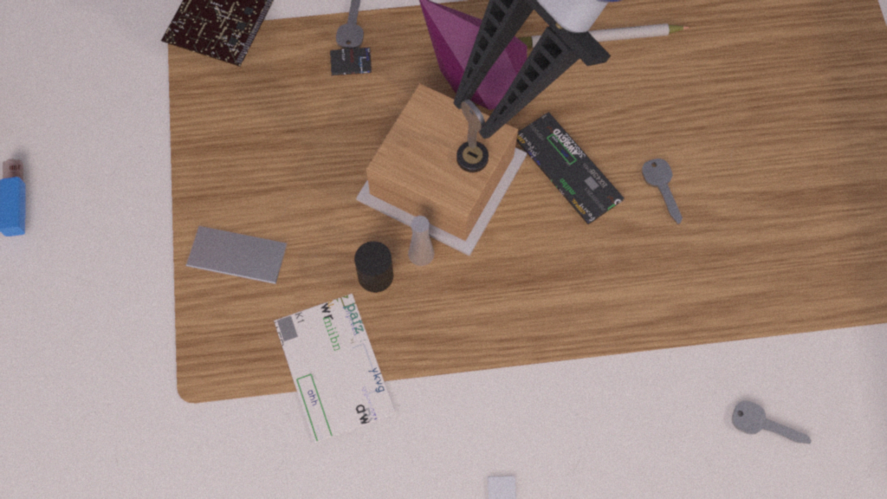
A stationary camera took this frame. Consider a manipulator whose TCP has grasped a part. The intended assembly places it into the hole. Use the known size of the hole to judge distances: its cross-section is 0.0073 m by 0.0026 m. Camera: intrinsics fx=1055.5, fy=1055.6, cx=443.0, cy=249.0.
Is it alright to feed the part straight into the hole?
No. Twist the part 25 degrees counterclockwise, as seen from its top. Move the part 1 mm right and 6 mm closer to the camera. Then guide it straight in.
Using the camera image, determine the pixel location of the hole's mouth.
[472, 154]
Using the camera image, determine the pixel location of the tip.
[471, 146]
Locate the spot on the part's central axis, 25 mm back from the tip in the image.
[472, 127]
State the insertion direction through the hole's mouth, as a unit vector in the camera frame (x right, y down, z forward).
[0.00, 0.38, 0.93]
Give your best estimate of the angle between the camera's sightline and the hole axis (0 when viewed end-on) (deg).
27
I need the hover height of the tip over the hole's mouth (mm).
0
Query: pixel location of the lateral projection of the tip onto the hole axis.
[472, 154]
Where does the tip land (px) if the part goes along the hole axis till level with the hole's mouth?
[471, 146]
